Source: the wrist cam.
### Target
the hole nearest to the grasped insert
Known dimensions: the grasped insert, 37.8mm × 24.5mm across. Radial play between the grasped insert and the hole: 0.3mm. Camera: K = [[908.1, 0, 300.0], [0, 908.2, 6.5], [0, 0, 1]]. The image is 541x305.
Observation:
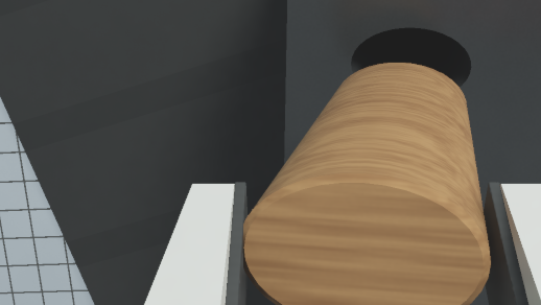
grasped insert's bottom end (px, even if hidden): (400, 104)
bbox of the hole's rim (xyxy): [351, 27, 470, 101]
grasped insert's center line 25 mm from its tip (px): (395, 120)
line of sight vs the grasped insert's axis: 10.4 degrees
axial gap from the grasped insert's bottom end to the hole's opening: 30 mm
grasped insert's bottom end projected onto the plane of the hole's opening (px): (394, 68)

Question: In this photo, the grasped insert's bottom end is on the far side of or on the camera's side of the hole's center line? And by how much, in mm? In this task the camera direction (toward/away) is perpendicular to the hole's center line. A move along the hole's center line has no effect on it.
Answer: 0 mm

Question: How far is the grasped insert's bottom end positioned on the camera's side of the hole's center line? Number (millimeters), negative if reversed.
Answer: 0

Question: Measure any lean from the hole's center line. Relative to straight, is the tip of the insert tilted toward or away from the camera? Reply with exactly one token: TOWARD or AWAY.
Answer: AWAY

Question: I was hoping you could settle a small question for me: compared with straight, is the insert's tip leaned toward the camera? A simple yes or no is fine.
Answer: No

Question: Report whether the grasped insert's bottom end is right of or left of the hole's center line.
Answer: left

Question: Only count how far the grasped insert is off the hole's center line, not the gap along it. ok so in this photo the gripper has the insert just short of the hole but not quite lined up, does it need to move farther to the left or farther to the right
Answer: farther to the right
